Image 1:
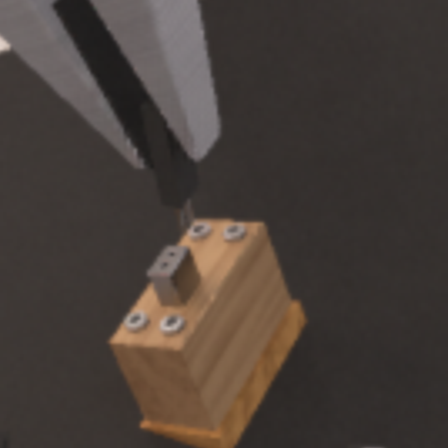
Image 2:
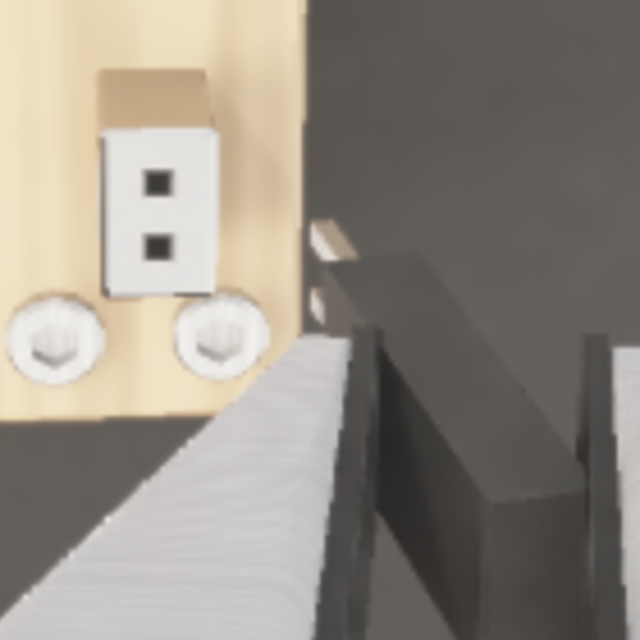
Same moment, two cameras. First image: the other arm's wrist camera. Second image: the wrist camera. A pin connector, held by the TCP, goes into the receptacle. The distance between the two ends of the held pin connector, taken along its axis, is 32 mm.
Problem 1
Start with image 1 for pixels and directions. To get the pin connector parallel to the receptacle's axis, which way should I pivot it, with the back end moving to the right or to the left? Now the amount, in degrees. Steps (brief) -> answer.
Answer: Tip at [187, 228]
20 mm back along its center line: [171, 146]
If it were straight, that would be at [155, 145]
The difference has a component of 14.1 px to the right
At about 5.25 px/mm, that's 14.1 / 5.25 = 2.7 mm
Its back end leans asin(2.7 / 20) = 8° that way, so its tip points to the left
Final answer: 8 deg left

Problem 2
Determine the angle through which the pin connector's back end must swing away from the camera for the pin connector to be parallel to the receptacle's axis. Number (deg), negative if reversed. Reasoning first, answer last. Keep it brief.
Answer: If it were straight, the pin connector would be seen about 58° from end-on
It's seen about 52° from end-on
Its back end leans 58 - 52 = 6° nearer to the camera, so its tip points further from the camera
Final answer: +6

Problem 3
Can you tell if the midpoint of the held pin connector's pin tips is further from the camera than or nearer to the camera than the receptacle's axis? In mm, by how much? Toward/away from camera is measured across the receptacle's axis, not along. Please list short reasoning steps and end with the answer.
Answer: Image 1: tip at [187, 228], receptacle at [167, 259]
Image 2: tip at [321, 264], receptacle at [158, 217]
Let g be the gap along the axis, d the offset away from image 1's camera, and s the offset to the right in image 1
s ≈ 6.1 mm
In image 1 it looks 4.1 mm out along the axis: 0.84 g + 0.55 d - 0.01 s = 4.1
In image 2 it looks 3.2 mm out along the axis: 0.4 g - 0.76 d - 0.52 s = 3.2
Solving: g = 7.8 mm, d = -4.3 mm
Final answer: 4.3 mm nearer

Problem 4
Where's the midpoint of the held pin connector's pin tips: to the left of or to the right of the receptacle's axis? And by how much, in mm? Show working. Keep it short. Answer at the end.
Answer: Tip at [187, 228], receptacle at [167, 259]
Gap along the axis ≈ 7.8 mm
Pushed straight in, it lands at [199, 258]
Its miss has a component of 29.8 px to the right
Scale that way ≈ 4.88 px/mm
Offset = 29.8 / 4.88 = 6.1 mm
Final answer: 6.1 mm right

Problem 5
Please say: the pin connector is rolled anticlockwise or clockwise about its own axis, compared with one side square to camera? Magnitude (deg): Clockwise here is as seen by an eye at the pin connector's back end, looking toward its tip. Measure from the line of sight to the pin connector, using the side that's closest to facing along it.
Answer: Unclear from this view: somewhere between 73 deg clockwise and 8 deg clockwise. I'd look again from closer, or from another side.
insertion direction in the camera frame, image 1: [0.28, 0.73, 0.62]
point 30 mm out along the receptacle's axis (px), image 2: [192, 506]
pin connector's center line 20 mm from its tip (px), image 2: [446, 448]
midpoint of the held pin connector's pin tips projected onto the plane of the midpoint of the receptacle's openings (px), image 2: [306, 201]

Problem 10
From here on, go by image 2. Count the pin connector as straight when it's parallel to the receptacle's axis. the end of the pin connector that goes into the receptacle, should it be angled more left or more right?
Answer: right

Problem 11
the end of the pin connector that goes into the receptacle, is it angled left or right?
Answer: left

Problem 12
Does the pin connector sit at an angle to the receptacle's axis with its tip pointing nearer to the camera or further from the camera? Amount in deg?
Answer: 1 deg nearer

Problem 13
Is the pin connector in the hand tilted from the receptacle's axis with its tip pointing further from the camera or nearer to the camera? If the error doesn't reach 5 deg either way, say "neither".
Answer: neither

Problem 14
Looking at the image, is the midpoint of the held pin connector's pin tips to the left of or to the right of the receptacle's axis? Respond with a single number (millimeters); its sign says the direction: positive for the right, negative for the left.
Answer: +7.5

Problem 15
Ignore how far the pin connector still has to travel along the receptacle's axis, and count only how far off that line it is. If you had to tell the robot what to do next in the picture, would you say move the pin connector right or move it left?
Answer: I'd say move it left.
